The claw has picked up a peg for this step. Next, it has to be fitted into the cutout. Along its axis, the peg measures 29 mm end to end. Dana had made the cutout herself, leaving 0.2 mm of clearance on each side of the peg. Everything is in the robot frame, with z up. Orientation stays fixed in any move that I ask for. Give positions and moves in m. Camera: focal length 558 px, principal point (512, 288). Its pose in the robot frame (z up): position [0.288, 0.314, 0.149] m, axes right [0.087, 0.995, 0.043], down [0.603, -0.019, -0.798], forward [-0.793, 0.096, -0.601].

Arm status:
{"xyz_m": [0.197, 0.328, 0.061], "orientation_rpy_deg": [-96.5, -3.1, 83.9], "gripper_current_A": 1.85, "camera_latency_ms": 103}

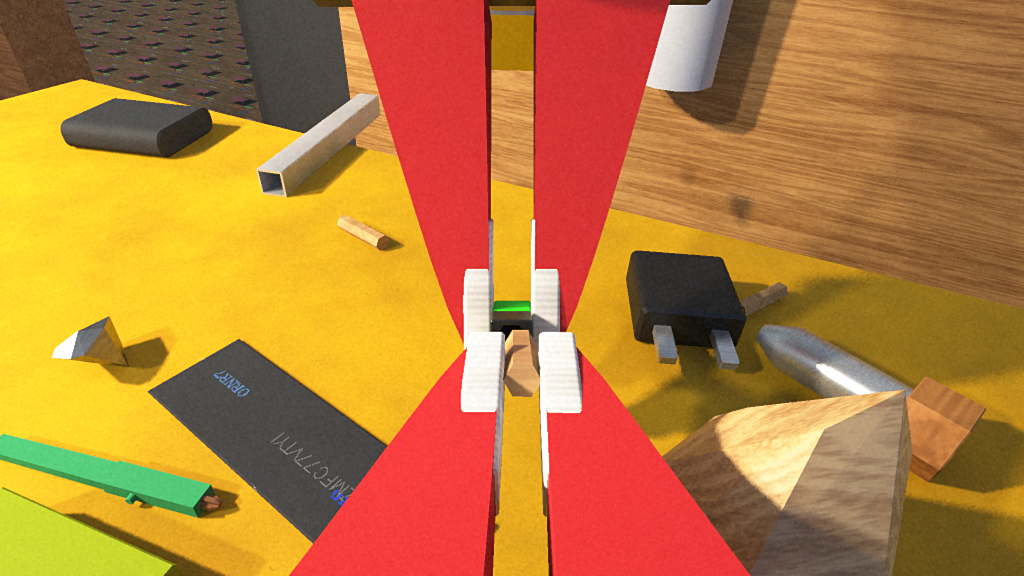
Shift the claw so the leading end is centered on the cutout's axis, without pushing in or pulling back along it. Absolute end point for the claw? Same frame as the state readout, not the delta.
[0.197, 0.326, 0.061]
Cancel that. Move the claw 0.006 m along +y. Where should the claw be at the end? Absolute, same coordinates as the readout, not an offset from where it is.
[0.197, 0.334, 0.061]
